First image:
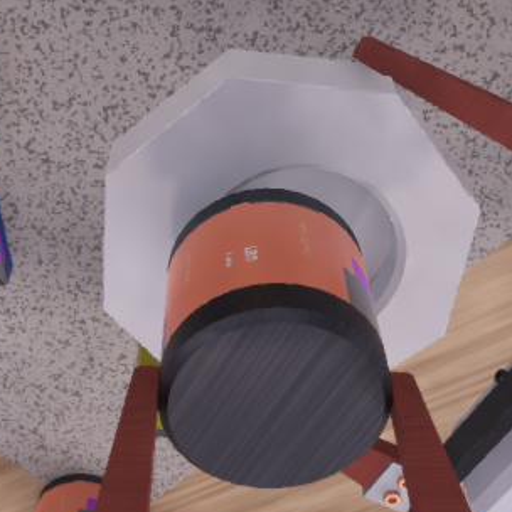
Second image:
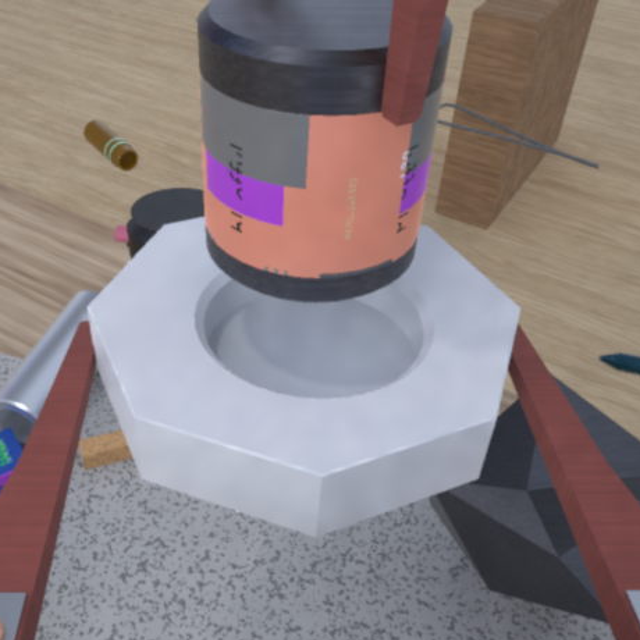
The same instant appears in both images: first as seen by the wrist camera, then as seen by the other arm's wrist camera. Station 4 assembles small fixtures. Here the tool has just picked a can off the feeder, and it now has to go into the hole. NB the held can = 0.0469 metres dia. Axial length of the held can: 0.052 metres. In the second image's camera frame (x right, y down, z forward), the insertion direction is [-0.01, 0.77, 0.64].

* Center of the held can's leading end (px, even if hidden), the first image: [265, 272]
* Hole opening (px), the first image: [300, 262]
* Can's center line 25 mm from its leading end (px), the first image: [270, 333]
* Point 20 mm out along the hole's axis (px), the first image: [306, 305]
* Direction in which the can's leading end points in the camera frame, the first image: [-0.04, -0.62, 0.79]
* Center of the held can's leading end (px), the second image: [309, 245]
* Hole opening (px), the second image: [313, 315]
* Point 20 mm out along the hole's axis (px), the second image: [319, 239]
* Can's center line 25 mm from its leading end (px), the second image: [316, 142]
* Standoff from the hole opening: 11.9 mm
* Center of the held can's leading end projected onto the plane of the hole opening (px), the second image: [306, 287]
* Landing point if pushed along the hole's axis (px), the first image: [263, 247]
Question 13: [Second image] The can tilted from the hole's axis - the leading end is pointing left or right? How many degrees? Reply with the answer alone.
0.3° right
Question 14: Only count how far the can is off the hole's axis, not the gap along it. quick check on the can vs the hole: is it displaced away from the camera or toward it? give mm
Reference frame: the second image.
away from the camera, 10.2 mm
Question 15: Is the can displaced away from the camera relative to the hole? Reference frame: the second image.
Yes
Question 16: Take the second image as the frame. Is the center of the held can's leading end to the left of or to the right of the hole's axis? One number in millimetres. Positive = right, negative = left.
-2.0
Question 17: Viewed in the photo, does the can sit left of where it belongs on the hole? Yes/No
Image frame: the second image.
Yes
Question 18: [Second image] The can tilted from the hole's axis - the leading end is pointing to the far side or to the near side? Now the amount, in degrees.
0.4° to the far side
